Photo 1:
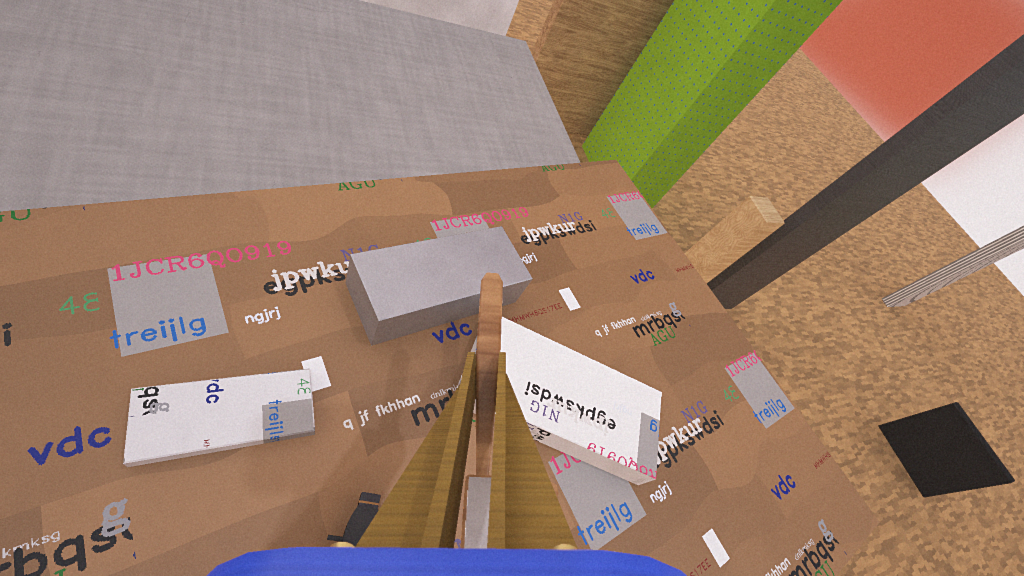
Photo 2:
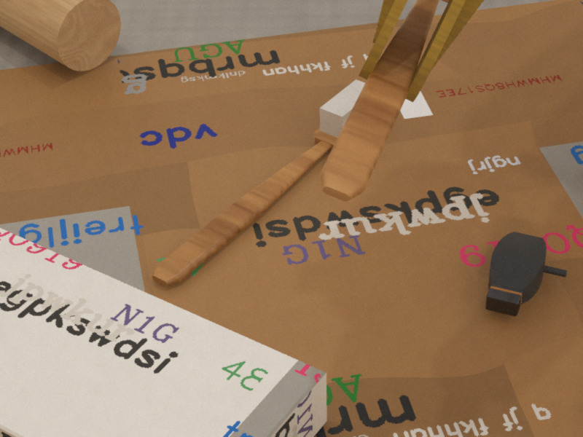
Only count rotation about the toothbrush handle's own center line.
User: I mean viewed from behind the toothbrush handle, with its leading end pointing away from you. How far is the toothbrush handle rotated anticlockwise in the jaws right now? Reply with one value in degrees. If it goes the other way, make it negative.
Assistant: -6
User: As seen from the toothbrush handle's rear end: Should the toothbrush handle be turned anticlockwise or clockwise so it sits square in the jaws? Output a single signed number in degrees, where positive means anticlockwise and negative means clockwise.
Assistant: 6
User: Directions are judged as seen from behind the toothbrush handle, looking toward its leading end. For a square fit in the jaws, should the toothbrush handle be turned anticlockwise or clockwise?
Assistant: Anticlockwise
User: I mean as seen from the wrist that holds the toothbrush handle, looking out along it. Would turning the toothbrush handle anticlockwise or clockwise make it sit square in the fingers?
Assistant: Anticlockwise
